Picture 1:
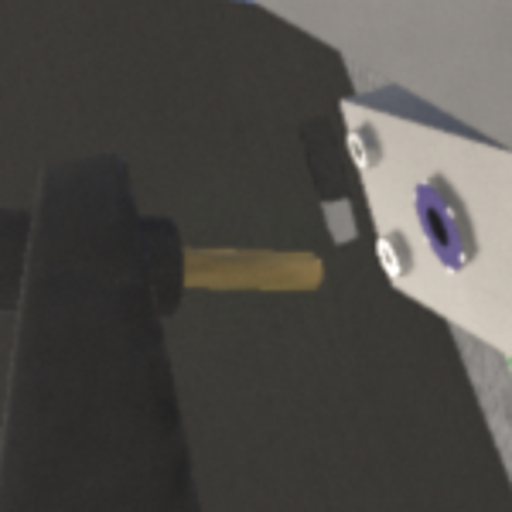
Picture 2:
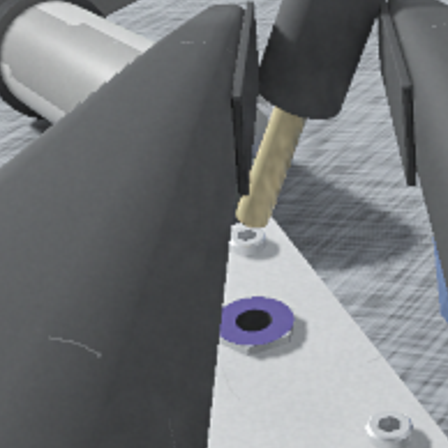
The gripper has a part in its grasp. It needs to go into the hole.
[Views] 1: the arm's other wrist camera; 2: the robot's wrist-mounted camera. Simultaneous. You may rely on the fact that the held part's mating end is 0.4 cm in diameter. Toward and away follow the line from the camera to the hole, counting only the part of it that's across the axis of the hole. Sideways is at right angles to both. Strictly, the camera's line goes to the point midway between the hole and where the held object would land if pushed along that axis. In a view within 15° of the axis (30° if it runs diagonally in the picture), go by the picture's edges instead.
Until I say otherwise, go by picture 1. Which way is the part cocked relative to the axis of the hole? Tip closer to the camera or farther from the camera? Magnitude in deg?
Farther, 14°
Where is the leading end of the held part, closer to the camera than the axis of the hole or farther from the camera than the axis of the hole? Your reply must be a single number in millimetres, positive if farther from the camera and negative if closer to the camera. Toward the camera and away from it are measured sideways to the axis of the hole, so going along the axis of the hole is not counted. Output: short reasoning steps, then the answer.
Picture 1: tip at (316, 272), hole at (437, 226)
Picture 2: tip at (250, 222), hole at (253, 320)
Let g be the gap along the axis, d the offset away from picture 1's camera, and s the offset downward in picture 1
s ≈ 0.7 mm
In picture 1 it looks 14.2 mm out along the axis: 0.94 g + 0.35 d = 14.2
In picture 2 it looks 0.8 mm across the axis (right is positive): -0.61 d - 0.79 s = 0.8
Solving: g = 15.9 mm, d = -2.2 mm
Answer: -2.2
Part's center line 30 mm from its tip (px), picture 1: (60, 262)
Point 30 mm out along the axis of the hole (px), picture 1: (192, 304)
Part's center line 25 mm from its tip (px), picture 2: (316, 42)
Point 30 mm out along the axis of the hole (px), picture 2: (233, 111)
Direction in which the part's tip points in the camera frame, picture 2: [-0.29, 0.85, 0.43]
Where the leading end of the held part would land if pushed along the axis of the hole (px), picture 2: (260, 330)
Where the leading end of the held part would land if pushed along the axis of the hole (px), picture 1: (447, 230)
